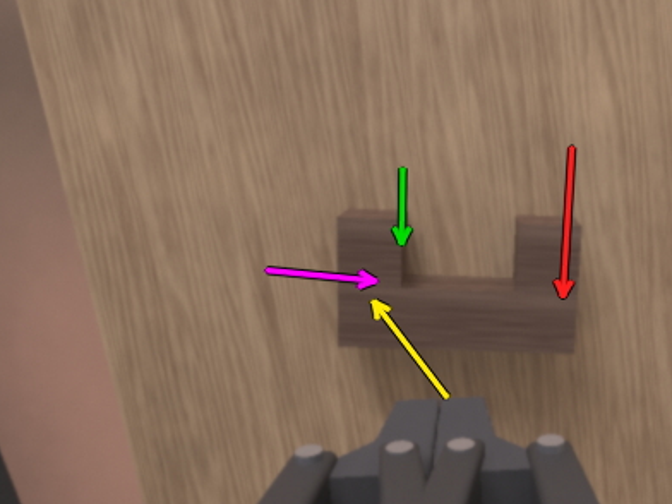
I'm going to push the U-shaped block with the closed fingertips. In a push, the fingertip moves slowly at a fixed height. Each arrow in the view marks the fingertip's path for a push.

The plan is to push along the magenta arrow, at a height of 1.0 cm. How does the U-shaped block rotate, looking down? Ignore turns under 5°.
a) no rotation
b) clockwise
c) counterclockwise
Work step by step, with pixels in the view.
The push goes from [268, 270] to [374, 280].
In the view, it goes mostly right.
The center of mass is at [459, 289].
The push's line passes through the center of mass.
Pushing right, through the center of mass, slides it with almost no turn.
Answer: a
